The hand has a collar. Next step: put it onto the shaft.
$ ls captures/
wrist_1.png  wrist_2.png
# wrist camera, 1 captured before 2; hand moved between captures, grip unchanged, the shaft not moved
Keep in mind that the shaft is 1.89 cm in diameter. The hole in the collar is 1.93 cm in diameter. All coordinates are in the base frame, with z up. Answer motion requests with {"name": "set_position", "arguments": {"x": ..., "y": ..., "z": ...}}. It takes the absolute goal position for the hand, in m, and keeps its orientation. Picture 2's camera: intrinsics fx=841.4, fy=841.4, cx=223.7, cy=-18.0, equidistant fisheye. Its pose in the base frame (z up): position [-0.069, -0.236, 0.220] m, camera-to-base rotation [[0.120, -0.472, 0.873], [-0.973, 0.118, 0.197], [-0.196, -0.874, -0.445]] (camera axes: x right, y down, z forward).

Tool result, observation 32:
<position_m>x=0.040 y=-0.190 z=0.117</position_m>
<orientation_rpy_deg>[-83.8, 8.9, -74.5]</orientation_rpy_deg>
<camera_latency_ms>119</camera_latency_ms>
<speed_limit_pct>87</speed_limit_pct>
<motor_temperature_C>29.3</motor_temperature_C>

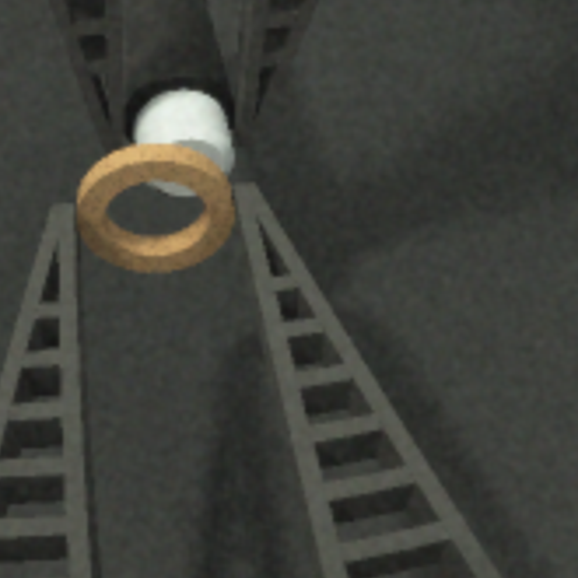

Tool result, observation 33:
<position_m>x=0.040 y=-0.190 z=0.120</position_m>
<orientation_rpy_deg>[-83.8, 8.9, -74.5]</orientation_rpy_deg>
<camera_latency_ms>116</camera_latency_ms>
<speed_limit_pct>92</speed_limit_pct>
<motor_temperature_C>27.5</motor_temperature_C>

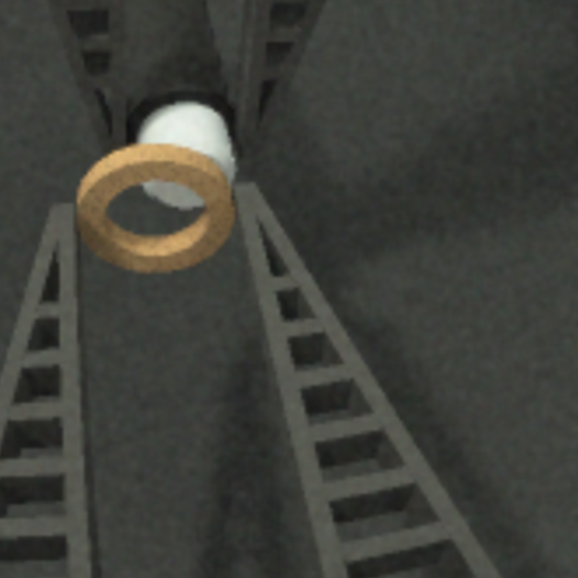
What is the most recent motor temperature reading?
27.5 C
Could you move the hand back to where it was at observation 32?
{"name": "set_position", "arguments": {"x": 0.040, "y": -0.190, "z": 0.117}}
